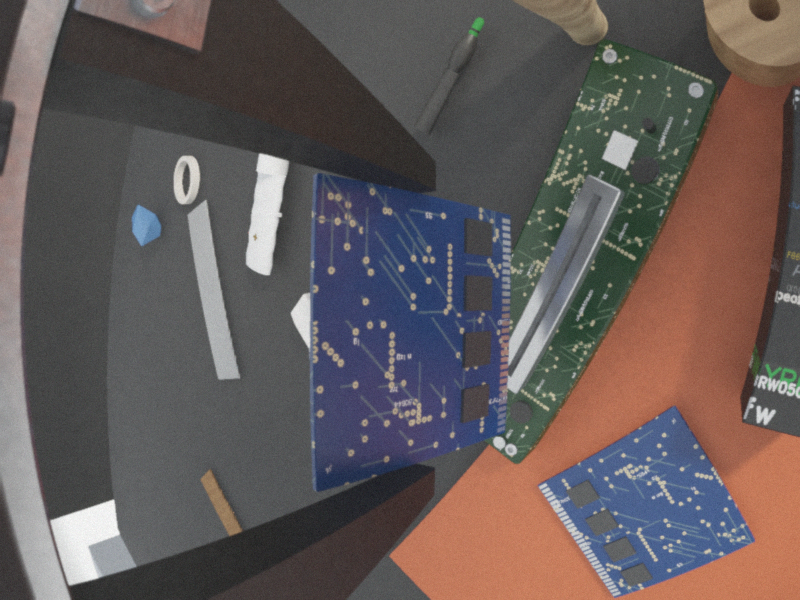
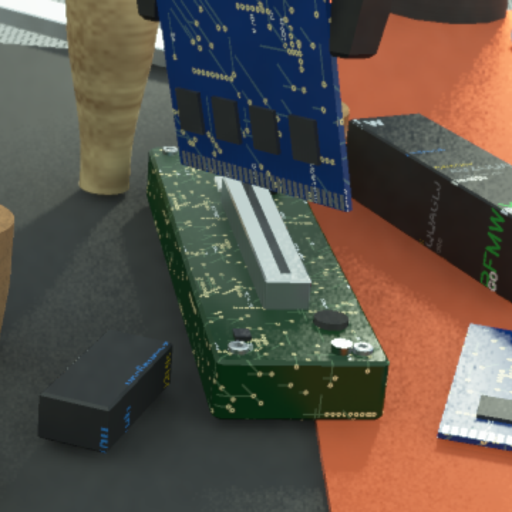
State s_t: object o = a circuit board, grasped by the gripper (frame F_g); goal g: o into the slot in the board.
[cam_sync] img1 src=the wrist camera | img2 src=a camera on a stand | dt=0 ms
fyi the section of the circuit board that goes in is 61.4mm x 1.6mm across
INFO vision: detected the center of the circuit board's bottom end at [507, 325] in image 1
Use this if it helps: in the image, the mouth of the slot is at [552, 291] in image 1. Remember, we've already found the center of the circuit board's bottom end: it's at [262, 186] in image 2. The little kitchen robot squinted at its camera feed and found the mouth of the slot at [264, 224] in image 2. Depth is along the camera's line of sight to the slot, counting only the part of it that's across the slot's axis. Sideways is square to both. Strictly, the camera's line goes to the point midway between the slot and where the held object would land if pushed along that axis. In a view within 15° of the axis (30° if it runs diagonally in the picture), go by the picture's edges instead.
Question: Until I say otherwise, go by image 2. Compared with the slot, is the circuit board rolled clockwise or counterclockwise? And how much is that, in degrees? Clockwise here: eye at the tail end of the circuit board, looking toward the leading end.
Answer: Counterclockwise, 31°
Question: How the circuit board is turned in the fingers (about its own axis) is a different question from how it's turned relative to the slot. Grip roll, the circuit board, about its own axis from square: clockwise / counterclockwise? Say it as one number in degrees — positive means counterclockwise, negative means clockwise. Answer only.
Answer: -1
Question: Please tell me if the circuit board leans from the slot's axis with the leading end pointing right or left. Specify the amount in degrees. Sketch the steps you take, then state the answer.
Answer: Leading end at [262, 186]
30 mm back along its center line: [246, 61]
If it were straight, that would be at [273, 61]
The difference has a component of 27.1 px left
At about 4.41 px/mm, that's 27.1 / 4.41 = 6.1 mm
Its tail end leans asin(6.1 / 30) = 12° that way, so its leading end points right
Final answer: Right, 12°
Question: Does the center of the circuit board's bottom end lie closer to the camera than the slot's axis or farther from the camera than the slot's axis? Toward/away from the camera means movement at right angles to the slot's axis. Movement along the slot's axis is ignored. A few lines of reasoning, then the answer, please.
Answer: Image 2: leading end at [262, 186], slot at [264, 224]
Image 1: leading end at [507, 325], slot at [552, 291]
Let g be the gap along the axis, d the offset away from image 2's camera, and s the offset to the right in image 2
s ≈ -1.3 mm
In image 2 it looks 8.7 mm out along the axis: 0.94 g + 0.35 d = 8.7
In image 1 it looks 14.8 mm out along the axis: 0.36 g - 0.8 d - 0.47 s = 14.8
Solving: g = 13.6 mm, d = -11.6 mm
Final answer: Closer
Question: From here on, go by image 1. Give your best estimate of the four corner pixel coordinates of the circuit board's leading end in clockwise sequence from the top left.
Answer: [506, 219], [510, 218], [505, 428], [501, 427]
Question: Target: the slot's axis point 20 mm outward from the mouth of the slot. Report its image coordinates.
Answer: [525, 301]
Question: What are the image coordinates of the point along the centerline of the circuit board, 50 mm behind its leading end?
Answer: [363, 334]
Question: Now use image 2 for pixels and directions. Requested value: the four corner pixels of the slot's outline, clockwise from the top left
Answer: [240, 180], [249, 180], [291, 273], [280, 273]
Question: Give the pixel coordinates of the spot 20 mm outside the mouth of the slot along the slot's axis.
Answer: [271, 145]
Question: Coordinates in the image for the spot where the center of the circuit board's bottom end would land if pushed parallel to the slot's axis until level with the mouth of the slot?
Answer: [257, 240]
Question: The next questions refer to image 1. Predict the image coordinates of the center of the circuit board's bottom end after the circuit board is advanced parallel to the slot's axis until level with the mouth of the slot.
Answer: [526, 317]
